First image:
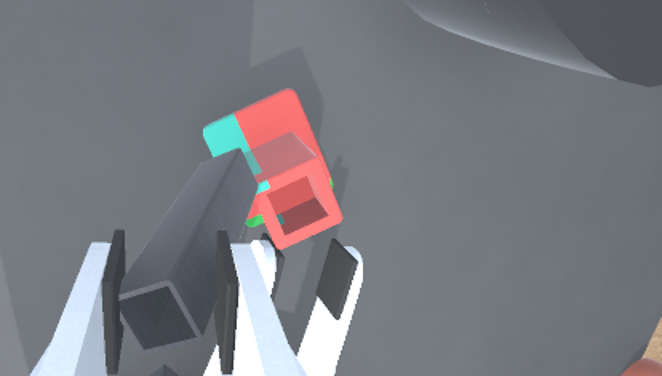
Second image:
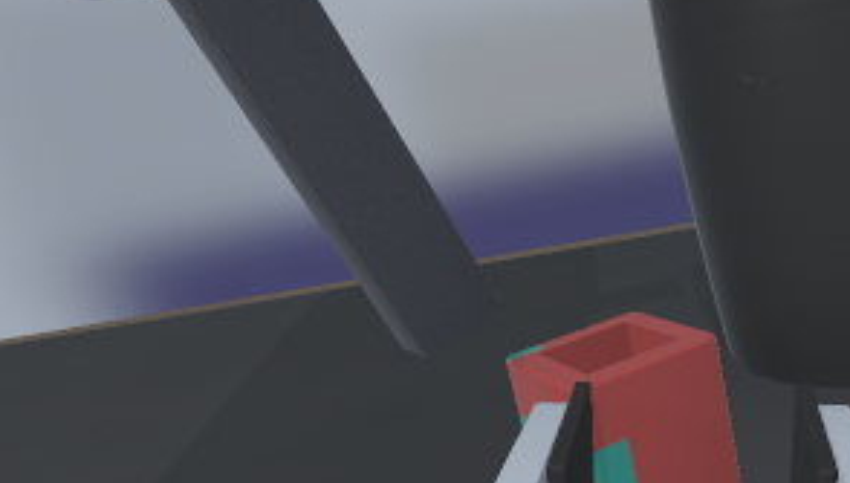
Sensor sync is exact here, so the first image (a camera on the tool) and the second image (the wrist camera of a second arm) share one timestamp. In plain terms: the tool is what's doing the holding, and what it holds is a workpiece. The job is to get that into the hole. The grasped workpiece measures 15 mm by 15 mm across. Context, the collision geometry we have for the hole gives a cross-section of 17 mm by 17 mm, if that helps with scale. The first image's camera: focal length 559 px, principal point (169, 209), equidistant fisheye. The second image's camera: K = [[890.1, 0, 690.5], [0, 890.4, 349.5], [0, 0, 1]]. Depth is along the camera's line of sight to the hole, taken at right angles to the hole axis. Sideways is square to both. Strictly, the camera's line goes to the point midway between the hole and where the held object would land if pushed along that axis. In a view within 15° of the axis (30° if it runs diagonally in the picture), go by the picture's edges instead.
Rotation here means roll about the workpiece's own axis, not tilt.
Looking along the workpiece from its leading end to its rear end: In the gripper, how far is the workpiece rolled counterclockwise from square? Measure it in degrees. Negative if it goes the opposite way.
-28.5
